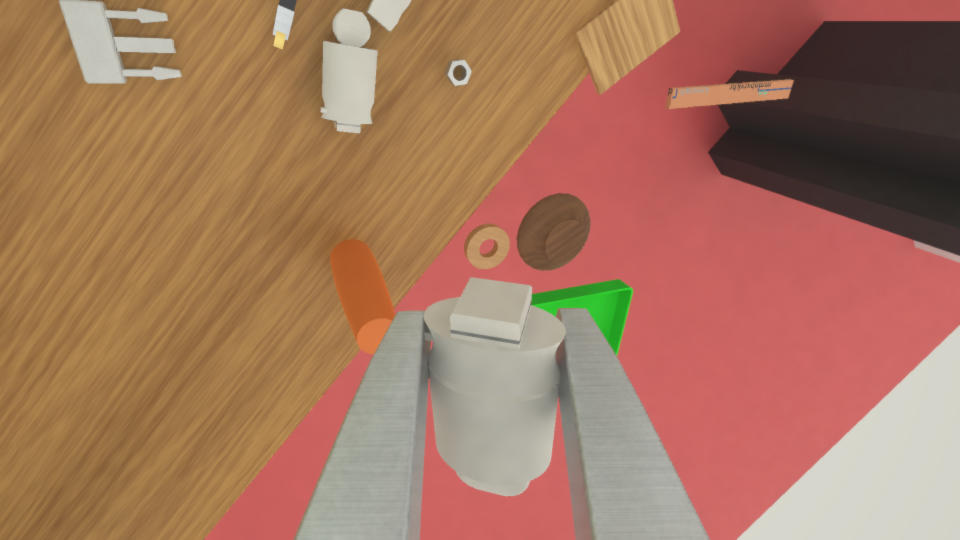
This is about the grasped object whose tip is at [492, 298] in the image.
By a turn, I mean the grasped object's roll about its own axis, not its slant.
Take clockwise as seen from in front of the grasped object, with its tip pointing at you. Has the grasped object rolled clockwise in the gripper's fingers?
yes
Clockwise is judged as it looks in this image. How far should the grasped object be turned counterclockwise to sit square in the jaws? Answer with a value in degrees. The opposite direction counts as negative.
16
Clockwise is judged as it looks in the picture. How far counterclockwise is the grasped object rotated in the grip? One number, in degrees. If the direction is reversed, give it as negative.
-16
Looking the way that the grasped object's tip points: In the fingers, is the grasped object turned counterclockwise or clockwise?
counterclockwise
